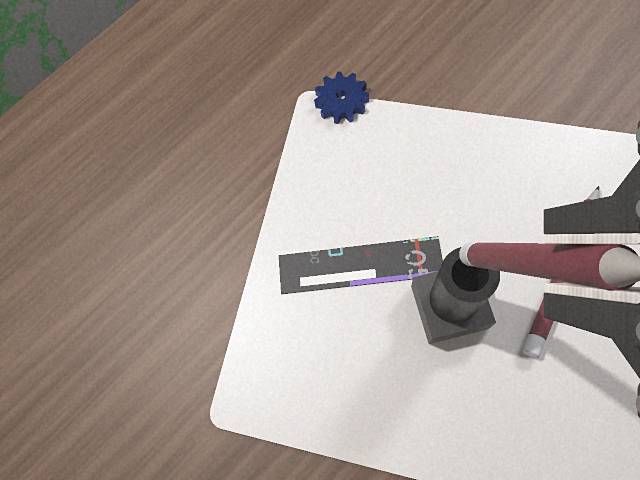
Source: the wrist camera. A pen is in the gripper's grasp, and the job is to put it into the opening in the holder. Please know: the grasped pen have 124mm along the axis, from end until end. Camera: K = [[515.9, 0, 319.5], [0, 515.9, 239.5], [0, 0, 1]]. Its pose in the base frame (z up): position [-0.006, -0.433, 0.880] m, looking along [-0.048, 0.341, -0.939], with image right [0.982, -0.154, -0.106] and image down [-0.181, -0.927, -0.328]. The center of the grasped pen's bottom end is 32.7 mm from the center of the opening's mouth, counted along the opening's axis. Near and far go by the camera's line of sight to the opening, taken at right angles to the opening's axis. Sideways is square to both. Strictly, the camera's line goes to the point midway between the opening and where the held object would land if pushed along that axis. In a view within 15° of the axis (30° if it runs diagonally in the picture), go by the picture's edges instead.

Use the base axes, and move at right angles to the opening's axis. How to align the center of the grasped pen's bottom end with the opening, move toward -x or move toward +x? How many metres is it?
+x, 0.0051 m

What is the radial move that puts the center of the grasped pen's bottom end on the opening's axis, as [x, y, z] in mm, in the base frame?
[5.1, -0.9, 0.0]

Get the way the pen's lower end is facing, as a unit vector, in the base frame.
[-0.06, 0.34, -0.94]

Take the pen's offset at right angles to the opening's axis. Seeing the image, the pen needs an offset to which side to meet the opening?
The right

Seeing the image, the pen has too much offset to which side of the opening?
The left

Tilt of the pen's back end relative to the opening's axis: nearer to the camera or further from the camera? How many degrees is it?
nearer, 13 degrees

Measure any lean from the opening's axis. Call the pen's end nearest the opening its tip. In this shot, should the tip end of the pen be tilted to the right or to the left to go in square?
It should be tilted to the right.
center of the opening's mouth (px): (470, 273)
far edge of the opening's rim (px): (478, 258)
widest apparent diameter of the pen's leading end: 19 px
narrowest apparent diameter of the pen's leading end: 19 px
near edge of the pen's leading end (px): (465, 261)
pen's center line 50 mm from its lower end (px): (514, 258)
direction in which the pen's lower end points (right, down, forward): [-0.01, 0.00, 1.00]
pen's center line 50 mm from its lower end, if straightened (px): (494, 210)
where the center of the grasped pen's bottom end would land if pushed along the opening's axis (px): (459, 273)
